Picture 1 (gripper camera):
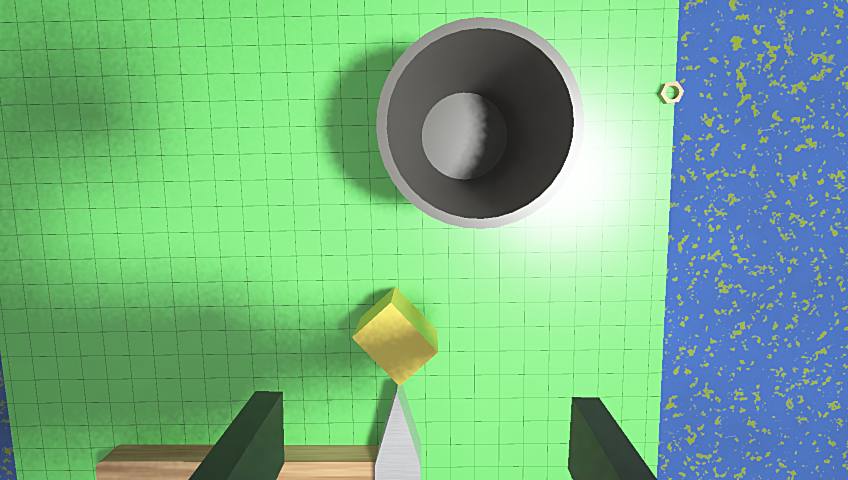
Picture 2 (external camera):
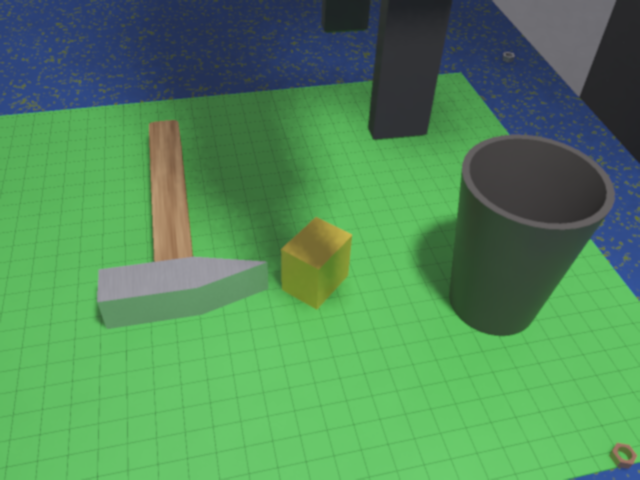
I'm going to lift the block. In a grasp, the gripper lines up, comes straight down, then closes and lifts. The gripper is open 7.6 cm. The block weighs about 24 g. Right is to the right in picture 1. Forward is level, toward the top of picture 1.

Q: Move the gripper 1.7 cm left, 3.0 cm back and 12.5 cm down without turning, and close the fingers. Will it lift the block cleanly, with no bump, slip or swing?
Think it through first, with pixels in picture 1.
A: Open fingertips: (319, 362) and (471, 365)
Their height above the table: 1.7 cm
Way in: clear.
The fingers overlap it by 1.7 cm from their tips.
They meet a corner or a slope.
That's too steep for friction to hold.
Answer: No.
